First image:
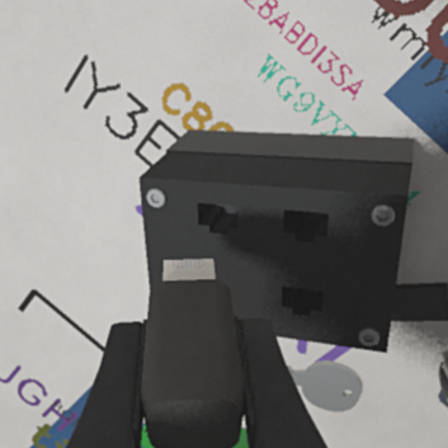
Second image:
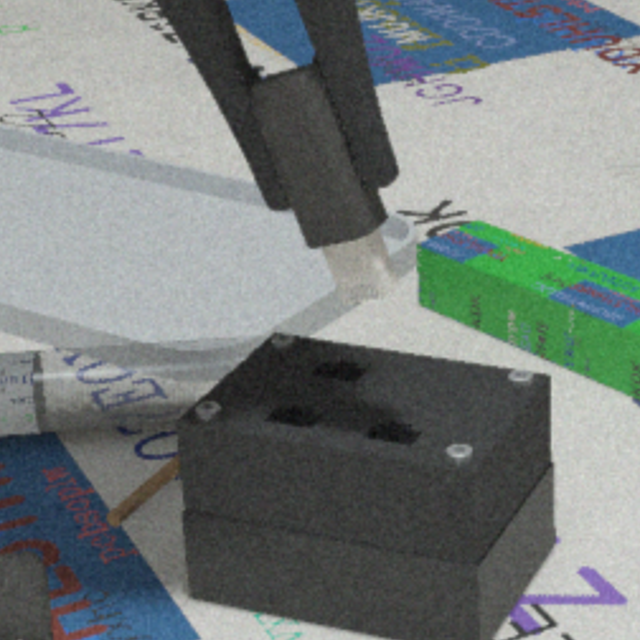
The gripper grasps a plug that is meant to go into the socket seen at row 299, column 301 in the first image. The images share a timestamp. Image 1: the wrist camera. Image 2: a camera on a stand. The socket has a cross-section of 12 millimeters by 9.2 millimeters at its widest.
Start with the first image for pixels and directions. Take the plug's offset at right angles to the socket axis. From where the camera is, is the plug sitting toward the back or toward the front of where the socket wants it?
front
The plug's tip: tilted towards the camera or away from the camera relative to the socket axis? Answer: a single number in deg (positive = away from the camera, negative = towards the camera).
+7.5
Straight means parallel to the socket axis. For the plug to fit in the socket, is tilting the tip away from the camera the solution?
No
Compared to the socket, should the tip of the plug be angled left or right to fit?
Right.
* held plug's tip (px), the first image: x=188, y=271
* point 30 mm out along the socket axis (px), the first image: x=282, y=359
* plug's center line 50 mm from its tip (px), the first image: x=193, y=416
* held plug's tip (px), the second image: x=372, y=295
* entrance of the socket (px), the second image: x=339, y=372
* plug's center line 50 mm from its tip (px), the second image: x=290, y=85
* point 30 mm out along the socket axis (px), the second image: x=332, y=257
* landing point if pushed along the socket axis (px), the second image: x=379, y=434
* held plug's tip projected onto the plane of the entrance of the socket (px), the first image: x=227, y=214
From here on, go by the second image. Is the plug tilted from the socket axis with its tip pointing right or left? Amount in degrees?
right, 17.4°
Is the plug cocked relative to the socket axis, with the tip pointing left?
no
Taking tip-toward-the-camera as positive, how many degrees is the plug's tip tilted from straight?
8.8 degrees
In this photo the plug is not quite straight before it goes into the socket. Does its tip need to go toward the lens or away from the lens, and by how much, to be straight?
Away from the lens, 8.8°
